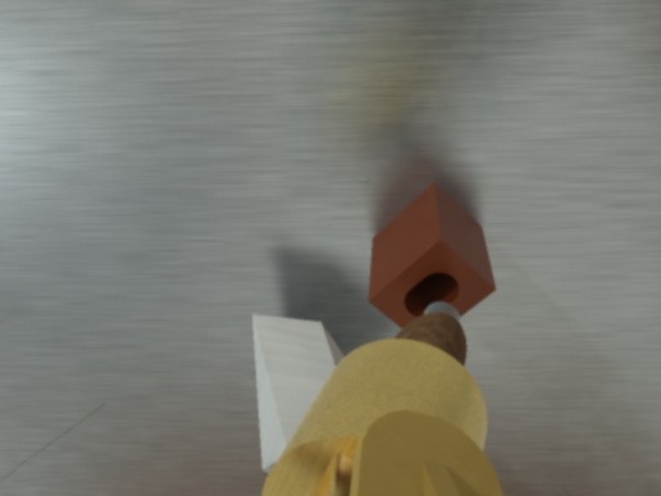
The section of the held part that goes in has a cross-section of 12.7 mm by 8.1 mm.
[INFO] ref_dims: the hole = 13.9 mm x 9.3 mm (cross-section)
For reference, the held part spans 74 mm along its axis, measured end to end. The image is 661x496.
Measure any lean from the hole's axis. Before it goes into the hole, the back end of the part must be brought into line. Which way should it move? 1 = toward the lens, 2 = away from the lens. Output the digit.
2

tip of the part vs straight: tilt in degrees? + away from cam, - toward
+9.4°

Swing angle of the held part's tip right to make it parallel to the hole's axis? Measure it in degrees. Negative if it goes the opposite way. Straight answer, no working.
-12.5

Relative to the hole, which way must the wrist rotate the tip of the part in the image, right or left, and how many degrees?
Left, 12.5 degrees

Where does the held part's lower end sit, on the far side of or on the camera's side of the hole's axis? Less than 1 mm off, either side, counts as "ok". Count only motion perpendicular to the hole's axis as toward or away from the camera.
Far side

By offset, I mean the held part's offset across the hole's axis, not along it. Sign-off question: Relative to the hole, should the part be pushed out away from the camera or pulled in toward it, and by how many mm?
In toward the camera, 2.3 mm

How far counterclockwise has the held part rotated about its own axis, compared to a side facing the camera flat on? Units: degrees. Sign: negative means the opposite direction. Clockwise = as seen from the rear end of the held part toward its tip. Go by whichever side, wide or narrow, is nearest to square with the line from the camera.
-5.7

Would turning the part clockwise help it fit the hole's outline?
Yes.

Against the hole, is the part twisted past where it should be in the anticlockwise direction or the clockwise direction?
anticlockwise

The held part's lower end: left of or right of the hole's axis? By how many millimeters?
0.9 mm right

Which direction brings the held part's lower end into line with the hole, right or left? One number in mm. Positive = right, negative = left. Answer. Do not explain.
-0.9
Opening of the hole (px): (431, 295)
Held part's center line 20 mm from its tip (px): (419, 371)
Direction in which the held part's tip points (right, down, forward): [0.28, -0.42, 0.86]
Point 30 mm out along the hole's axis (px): (437, 381)

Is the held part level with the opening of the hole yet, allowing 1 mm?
No
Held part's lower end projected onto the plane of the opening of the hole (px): (436, 303)
